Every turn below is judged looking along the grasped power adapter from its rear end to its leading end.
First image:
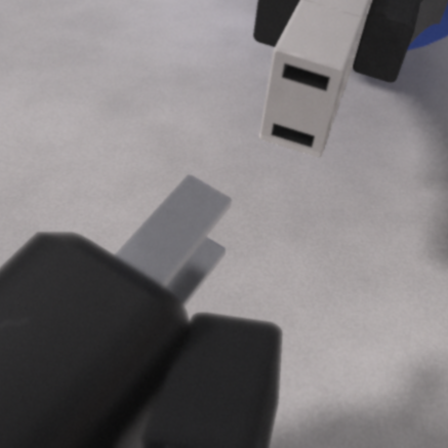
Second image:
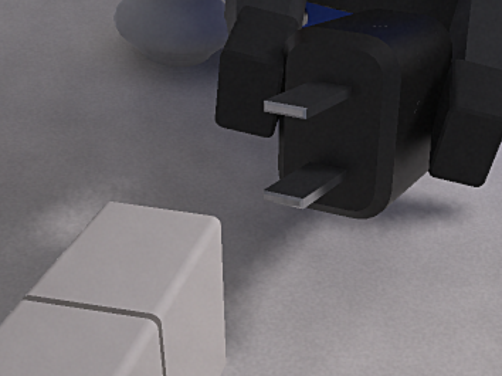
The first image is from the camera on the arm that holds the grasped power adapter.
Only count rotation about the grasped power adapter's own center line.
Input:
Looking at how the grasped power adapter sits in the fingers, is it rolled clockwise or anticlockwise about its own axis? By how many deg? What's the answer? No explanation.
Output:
10 degrees clockwise

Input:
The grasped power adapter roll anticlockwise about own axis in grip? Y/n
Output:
no
